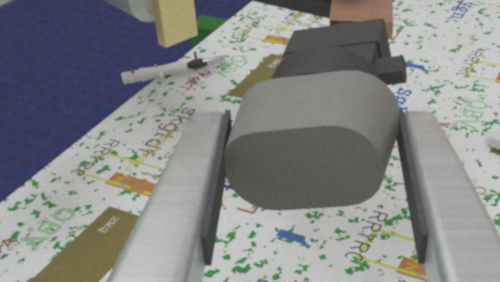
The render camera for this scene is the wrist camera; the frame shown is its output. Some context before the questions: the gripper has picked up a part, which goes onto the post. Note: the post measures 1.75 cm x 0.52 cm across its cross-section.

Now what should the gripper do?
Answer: Tilt the part's rear end 6° to the right, pivoting on its leading end. Twist it 13° clockwise, as seen from its rear end. Move the part 4.7 mm to the right. Then push it straight on.
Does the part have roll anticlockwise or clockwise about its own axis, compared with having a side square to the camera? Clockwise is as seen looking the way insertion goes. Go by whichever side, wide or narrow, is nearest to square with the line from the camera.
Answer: anticlockwise
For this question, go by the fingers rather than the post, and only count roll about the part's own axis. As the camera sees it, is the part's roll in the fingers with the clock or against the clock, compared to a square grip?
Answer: against the clock
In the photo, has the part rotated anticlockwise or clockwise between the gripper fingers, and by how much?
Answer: It has rotated 13° anticlockwise between the fingers.
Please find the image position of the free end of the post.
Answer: (361, 29)
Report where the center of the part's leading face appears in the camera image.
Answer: (342, 45)
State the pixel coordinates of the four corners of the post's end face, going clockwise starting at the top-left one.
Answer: (329, 20), (393, 22), (392, 39), (329, 37)
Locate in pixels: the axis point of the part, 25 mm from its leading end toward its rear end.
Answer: (326, 94)
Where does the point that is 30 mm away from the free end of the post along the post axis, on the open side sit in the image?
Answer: (359, 86)
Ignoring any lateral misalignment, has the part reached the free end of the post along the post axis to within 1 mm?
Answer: no
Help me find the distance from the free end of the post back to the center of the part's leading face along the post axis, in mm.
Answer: 9.5
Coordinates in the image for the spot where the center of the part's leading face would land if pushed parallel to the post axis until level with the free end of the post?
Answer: (343, 29)
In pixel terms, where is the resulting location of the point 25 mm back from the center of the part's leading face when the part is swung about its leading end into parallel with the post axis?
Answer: (338, 95)
